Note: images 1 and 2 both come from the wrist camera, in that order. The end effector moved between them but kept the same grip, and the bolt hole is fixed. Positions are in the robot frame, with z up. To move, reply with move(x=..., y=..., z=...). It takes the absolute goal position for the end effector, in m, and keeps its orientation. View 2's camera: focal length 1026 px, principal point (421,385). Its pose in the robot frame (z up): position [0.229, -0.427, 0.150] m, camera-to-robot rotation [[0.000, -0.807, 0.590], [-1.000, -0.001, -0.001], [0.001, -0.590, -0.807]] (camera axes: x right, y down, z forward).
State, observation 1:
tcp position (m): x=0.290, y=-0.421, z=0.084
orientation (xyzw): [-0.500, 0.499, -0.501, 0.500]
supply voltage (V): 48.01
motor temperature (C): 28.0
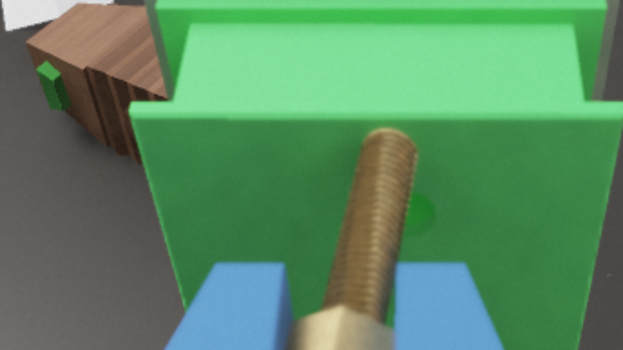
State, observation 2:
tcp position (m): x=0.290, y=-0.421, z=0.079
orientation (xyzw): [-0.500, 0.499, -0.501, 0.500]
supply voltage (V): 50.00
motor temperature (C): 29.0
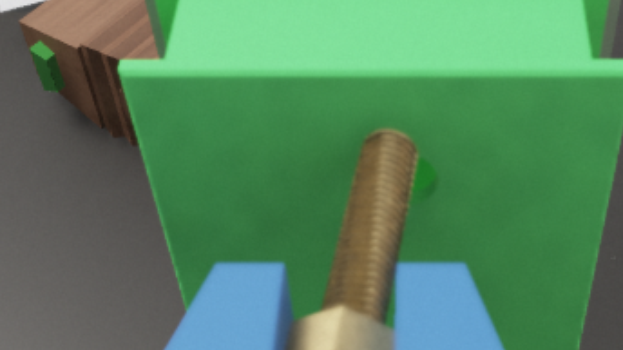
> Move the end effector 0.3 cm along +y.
move(x=0.290, y=-0.418, z=0.079)
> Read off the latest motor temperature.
29.0 C
